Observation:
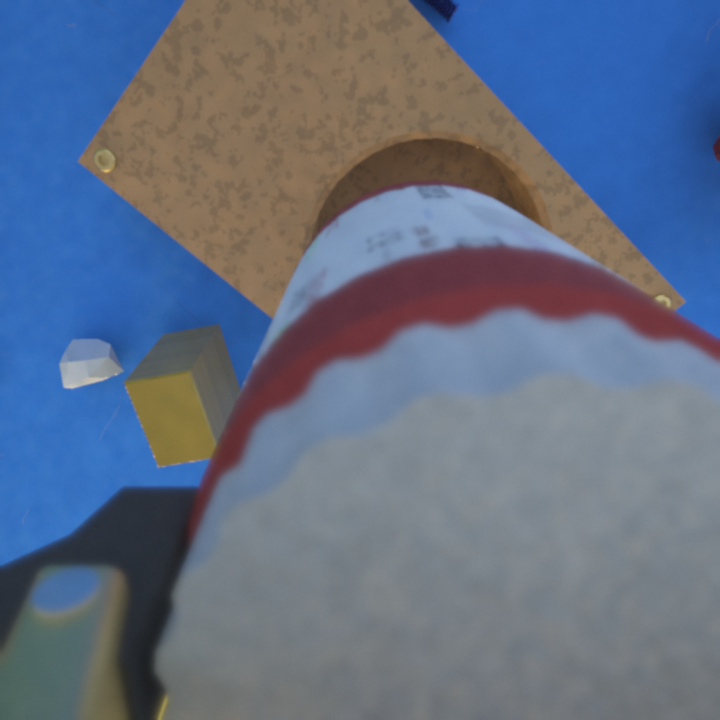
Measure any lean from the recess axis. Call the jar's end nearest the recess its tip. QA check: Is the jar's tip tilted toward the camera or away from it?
The tip is tilted 2.1° away from the camera.
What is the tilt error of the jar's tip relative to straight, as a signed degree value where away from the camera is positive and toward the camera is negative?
+2.1°
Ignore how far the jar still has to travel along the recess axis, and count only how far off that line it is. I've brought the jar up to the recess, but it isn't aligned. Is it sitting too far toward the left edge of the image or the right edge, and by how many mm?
The left edge, 5.3 mm
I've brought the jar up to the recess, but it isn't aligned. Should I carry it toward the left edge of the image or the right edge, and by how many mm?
The right edge, 5.3 mm
